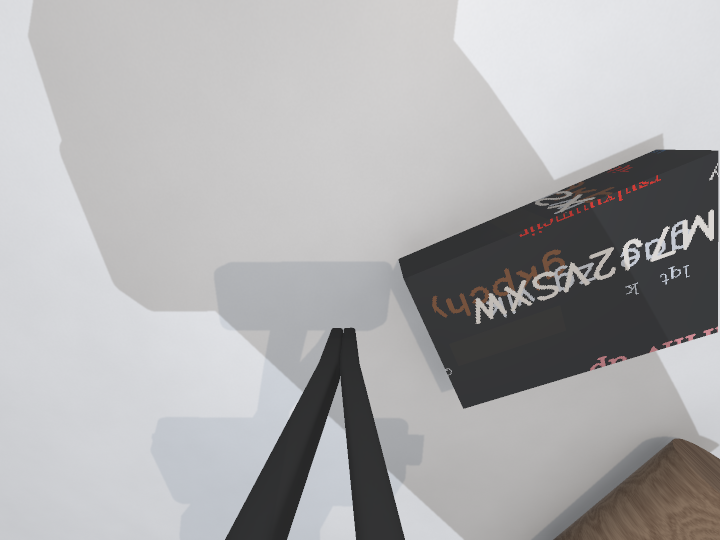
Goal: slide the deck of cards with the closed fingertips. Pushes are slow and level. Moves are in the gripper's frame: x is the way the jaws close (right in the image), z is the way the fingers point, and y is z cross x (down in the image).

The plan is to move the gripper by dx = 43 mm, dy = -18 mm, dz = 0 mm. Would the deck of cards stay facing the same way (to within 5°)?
No.
